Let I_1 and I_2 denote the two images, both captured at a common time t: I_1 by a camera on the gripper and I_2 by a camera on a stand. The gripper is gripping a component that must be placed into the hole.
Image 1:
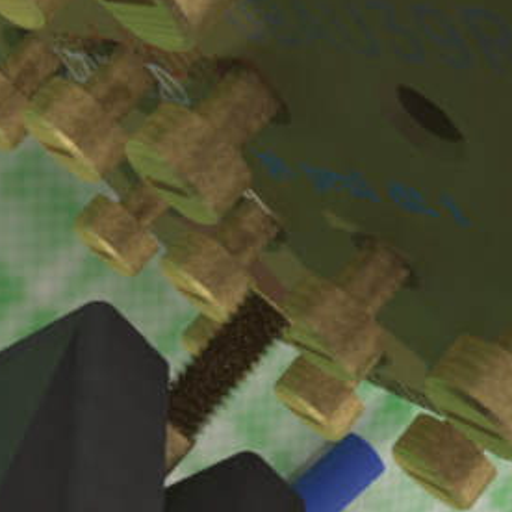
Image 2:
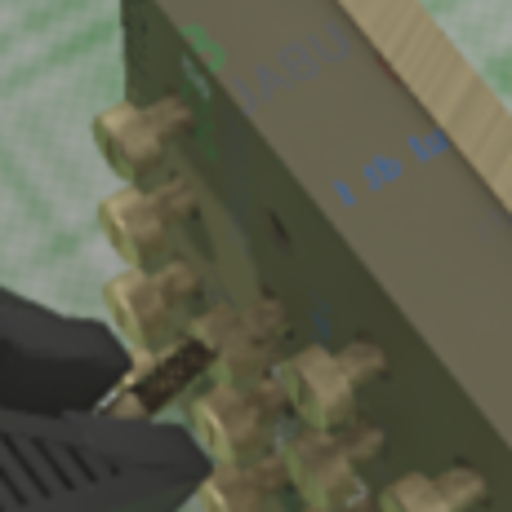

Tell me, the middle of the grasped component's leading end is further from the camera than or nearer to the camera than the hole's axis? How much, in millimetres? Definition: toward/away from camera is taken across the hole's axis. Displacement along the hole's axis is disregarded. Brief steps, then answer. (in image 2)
Image 2: tip at [207, 347], hole at [275, 231]
Image 1: tip at [274, 303], hole at [420, 123]
Let g be the gap along the axis, d the offset away from image 2's camera, and s the offset downward in image 2
s ≈ 6.4 mm
In image 2 it looks 11.6 mm out along the axis: 0.96 g + 0.27 d = 11.6
In image 1 it looks 0.3 mm across the axis (right is positive): -0.86 d + 0.51 s = 0.3
Solving: g = 11.1 mm, d = 3.4 mm
Final answer: further, 3.4 mm

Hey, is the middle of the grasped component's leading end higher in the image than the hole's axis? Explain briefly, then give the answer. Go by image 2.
Tip at [207, 347], hole at [275, 231]
Gap along the axis ≈ 11.1 mm
Pushed straight in, it lands at [301, 292]
Its miss has a component of 65.2 px toward the bottom of the picture
Scale that way ≈ 10.13 px/mm
Offset = 65.2 / 10.13 = 6.4 mm
Final answer: no

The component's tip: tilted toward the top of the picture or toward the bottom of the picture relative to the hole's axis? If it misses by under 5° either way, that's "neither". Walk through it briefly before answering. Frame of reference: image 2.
Tip at [207, 347]
10 mm back along its center line: [129, 410]
If it were straight, that would be at [122, 397]
The difference has a component of 13.8 px toward the bottom of the picture
At about 10.21 px/mm, that's 13.8 / 10.21 = 1.4 mm
Its rear end leans asin(1.4 / 10) = 8° that way, so its tip points toward the top of the picture
Final answer: up

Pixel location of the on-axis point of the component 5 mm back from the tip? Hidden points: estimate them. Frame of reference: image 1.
[216, 369]

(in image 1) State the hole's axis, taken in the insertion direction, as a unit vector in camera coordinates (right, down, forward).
[0.64, -0.75, 0.19]

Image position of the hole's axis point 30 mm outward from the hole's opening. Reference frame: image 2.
[19, 382]

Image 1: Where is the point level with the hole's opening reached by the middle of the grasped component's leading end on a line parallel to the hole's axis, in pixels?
[393, 163]

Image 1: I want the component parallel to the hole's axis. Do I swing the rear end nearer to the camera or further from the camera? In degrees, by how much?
nearer, 10°

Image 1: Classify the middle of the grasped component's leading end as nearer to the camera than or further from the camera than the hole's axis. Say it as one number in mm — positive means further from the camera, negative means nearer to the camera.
7.3

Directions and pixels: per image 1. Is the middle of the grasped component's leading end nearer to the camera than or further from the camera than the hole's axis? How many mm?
further, 7.3 mm
